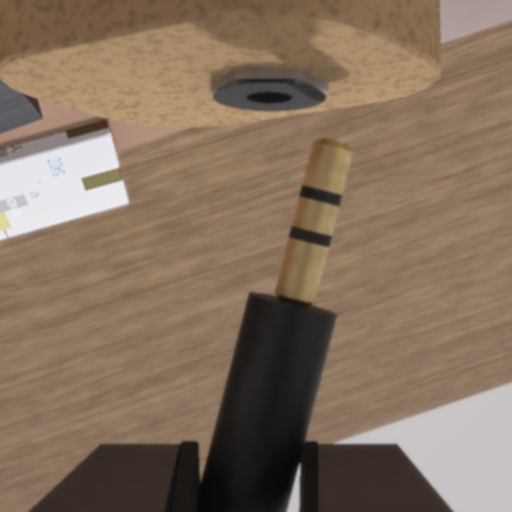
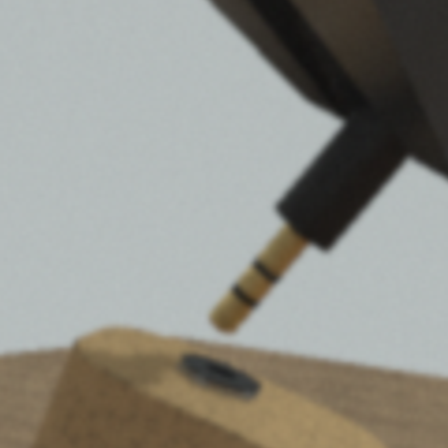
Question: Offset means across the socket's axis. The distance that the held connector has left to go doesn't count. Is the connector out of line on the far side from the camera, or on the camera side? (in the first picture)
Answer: On the far side from the camera, 2.6 mm.
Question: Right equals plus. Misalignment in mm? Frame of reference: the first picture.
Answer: 5.4 mm
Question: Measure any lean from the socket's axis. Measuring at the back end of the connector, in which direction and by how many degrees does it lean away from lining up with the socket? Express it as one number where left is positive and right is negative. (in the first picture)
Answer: +14.2°
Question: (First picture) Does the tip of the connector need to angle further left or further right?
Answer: Further left
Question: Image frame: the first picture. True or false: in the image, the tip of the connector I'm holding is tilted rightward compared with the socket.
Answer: True
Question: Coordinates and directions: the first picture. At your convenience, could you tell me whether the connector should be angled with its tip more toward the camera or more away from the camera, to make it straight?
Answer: Away
